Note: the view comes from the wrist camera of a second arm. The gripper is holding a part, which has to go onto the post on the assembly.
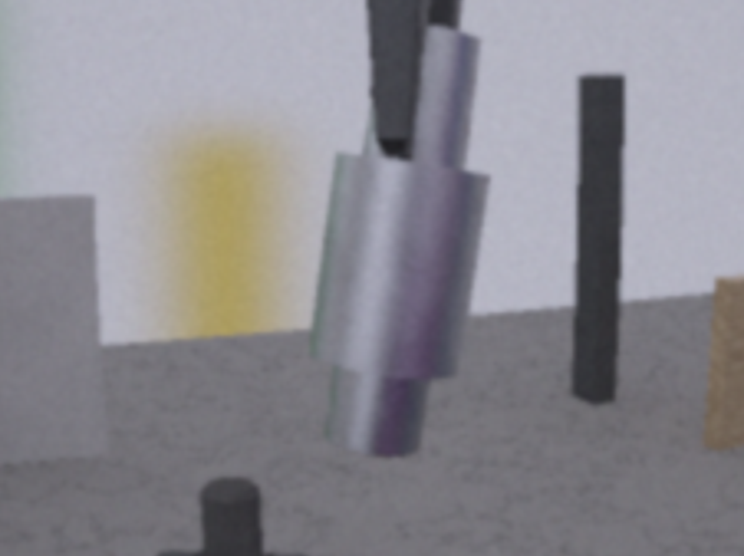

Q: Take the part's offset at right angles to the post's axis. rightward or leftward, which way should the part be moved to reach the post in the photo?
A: leftward
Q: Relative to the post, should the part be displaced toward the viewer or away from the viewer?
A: Toward the viewer
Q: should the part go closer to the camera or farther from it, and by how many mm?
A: closer to the camera, 17 mm
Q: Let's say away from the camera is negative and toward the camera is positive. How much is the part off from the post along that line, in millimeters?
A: -17 mm
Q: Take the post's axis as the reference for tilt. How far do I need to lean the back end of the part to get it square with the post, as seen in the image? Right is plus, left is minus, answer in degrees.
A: -9°
